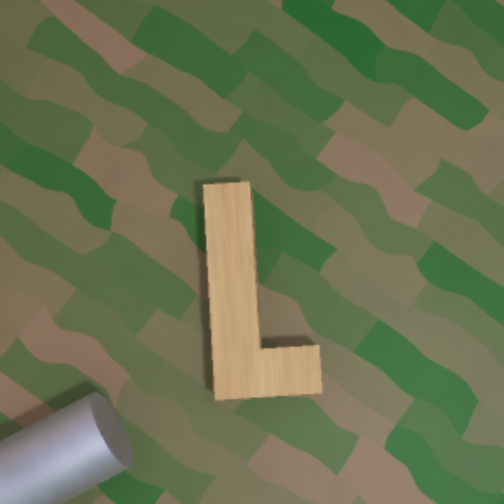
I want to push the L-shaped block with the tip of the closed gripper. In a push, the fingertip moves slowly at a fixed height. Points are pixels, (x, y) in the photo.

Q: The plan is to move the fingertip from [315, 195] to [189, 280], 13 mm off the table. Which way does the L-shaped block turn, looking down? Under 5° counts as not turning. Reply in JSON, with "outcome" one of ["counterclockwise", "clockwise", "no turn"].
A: {"outcome": "counterclockwise"}

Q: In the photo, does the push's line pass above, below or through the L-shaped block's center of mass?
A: Above it

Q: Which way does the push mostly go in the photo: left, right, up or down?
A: left
